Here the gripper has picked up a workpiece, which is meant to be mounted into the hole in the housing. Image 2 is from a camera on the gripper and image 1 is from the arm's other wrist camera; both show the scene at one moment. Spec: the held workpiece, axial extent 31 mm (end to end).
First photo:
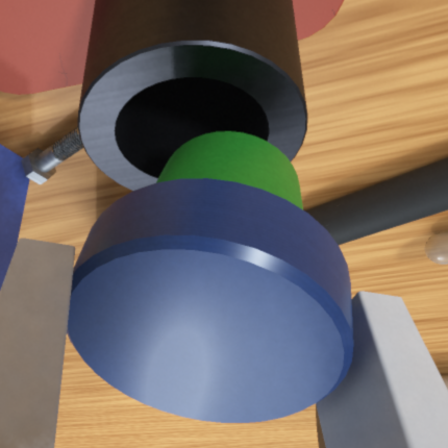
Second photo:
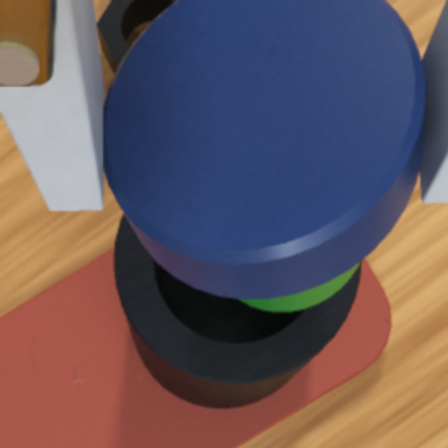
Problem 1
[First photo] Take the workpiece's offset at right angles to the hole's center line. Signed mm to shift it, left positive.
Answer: 6.0 mm
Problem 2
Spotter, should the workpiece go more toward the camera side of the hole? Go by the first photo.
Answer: Yes
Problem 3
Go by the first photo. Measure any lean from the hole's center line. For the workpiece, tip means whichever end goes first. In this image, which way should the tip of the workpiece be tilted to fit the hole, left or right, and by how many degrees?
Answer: Left, 9 degrees
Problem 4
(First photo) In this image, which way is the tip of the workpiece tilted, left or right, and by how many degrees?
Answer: Right, 9 degrees
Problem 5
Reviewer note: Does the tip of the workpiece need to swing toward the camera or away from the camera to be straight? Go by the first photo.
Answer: The tip needs to swing 15° toward the camera.
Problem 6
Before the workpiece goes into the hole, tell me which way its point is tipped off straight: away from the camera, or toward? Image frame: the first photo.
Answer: Away
